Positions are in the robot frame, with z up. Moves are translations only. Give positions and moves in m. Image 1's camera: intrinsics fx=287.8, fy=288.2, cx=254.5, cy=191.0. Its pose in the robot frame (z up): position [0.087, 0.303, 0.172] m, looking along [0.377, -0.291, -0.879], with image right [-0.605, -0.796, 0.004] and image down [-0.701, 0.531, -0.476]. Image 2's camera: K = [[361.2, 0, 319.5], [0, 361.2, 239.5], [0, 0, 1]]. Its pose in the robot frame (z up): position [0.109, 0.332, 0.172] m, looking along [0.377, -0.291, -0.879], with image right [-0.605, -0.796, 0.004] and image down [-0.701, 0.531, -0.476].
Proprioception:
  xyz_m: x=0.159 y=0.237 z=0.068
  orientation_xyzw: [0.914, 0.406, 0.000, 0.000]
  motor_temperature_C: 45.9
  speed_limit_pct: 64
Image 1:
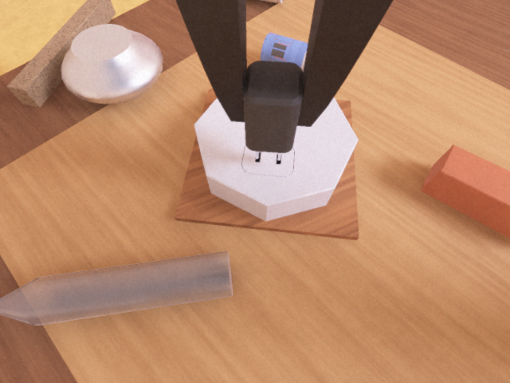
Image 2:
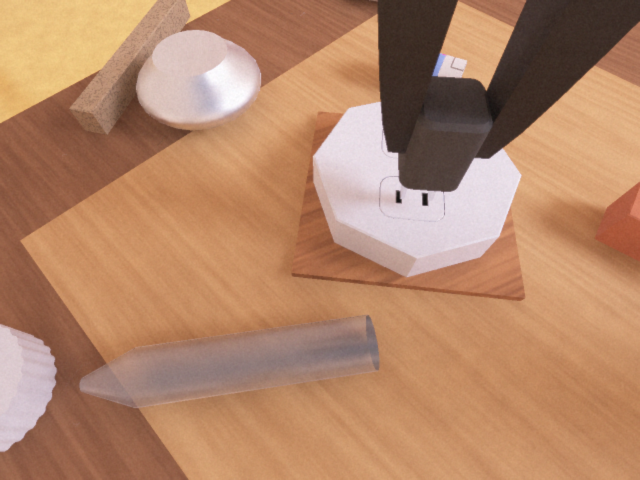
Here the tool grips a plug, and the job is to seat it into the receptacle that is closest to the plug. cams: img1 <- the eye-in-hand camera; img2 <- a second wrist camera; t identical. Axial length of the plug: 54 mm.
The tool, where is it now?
x=0.159 y=0.237 z=0.068
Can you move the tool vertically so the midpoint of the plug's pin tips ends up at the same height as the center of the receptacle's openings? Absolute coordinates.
x=0.159 y=0.237 z=0.060
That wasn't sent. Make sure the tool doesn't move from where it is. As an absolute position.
x=0.159 y=0.237 z=0.068
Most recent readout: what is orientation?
[0.914, 0.406, 0.000, 0.000]
